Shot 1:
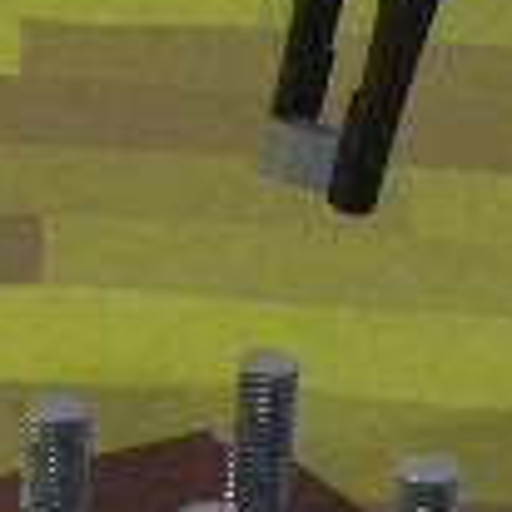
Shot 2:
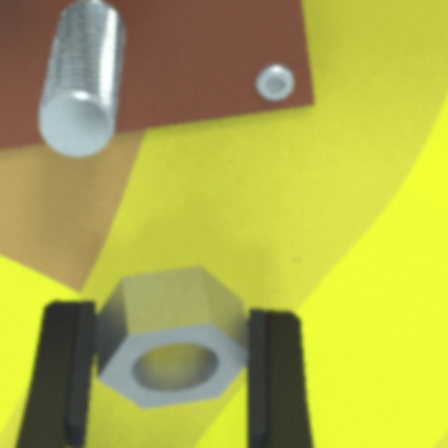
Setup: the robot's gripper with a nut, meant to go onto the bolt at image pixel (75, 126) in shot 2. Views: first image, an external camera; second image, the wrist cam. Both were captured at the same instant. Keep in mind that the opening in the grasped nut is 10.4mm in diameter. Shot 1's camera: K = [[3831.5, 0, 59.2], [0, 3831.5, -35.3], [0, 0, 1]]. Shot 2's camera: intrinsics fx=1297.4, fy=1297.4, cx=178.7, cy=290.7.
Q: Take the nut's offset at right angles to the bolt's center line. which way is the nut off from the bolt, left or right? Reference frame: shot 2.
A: right
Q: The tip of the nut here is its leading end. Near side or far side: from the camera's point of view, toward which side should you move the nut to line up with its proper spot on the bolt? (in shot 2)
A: Near side
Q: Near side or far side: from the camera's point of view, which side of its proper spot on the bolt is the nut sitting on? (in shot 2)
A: Far side
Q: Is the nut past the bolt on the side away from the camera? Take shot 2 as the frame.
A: Yes
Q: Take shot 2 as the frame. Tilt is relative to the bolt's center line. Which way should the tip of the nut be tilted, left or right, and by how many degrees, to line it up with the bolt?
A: Right, 10 degrees
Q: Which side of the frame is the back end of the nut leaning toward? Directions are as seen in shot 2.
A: Right
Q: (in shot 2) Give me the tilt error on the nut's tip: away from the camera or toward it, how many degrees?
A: Toward the camera, 14°
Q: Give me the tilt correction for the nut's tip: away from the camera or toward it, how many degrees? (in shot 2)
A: Away from the camera, 14°
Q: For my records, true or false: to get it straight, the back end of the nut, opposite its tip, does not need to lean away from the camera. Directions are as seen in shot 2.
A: True
